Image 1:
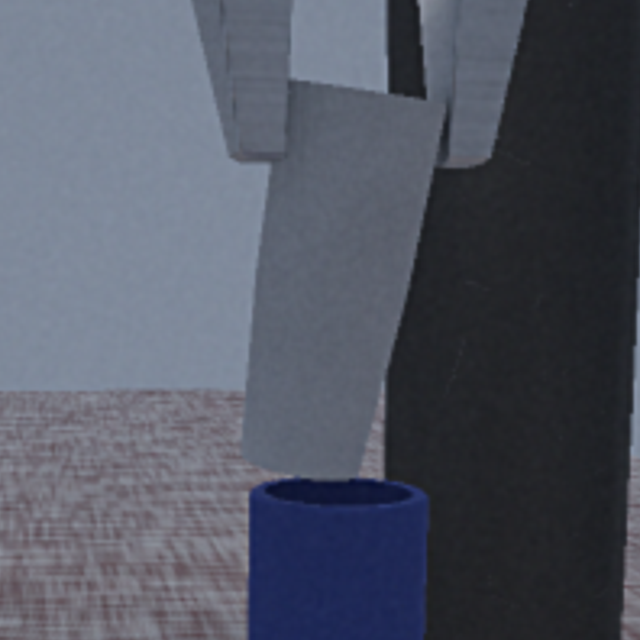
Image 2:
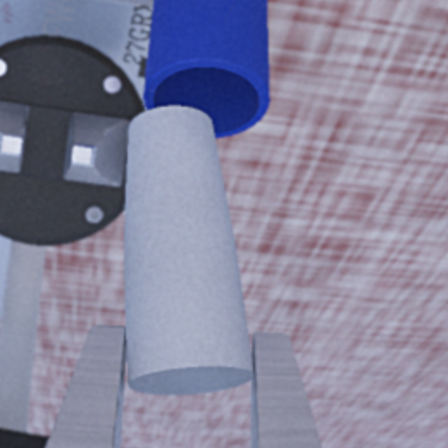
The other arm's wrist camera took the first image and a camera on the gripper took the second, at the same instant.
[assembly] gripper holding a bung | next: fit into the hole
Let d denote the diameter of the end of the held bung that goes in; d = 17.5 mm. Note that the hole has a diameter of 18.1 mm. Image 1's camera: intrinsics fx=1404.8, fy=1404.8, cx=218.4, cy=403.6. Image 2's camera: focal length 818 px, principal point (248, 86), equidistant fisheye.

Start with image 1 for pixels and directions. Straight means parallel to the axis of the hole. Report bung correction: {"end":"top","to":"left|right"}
{"end":"top","to":"left"}
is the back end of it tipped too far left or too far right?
right
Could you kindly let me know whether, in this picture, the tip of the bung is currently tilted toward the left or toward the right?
The tip is tilted toward the left.
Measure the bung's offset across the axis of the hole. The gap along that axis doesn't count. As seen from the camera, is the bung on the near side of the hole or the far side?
near
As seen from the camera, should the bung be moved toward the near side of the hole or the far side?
far
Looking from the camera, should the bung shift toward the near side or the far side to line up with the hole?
Far side
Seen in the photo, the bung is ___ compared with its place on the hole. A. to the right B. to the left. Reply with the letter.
B
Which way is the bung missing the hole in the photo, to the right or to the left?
It's missing it to the left.
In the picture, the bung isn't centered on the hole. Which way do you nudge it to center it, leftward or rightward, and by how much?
Rightward, 5 mm
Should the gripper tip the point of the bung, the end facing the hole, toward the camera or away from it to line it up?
Toward the camera
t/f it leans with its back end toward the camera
true
